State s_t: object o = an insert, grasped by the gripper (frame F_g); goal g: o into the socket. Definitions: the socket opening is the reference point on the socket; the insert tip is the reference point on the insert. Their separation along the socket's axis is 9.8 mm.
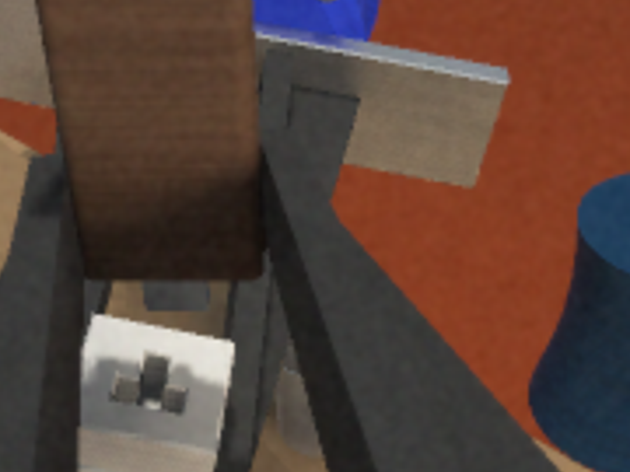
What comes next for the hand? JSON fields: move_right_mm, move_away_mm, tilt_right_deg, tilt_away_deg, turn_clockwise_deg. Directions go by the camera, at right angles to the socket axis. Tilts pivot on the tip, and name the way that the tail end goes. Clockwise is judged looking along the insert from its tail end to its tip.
{"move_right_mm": -1.1, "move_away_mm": -4.7, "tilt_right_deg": 13, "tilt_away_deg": 0, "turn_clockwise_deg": 3}
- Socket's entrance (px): (152, 379)
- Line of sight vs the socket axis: 41.6°
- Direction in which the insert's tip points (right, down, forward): [0.07, 0.77, 0.63]
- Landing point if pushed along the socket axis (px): (168, 350)
